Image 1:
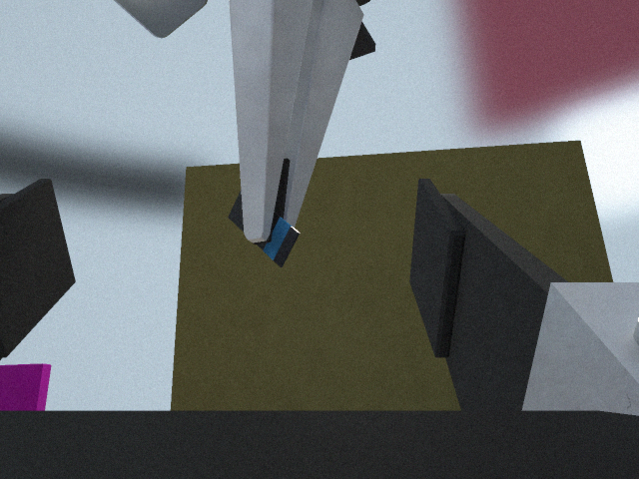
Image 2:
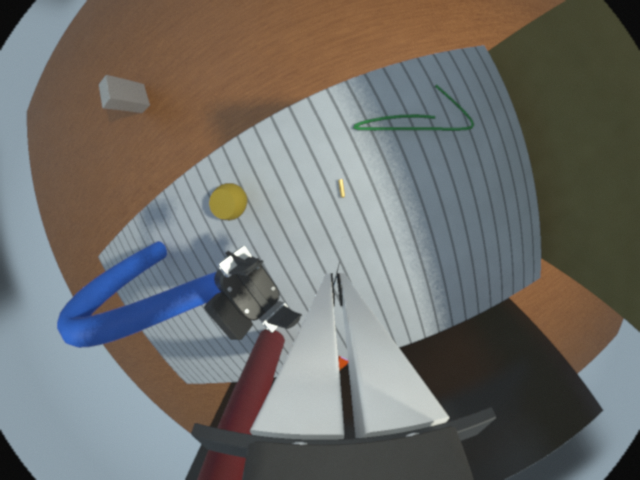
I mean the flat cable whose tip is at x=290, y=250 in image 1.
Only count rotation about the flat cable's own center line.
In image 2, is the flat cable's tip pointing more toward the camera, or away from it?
away
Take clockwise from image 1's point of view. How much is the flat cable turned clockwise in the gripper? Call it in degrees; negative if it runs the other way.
-16
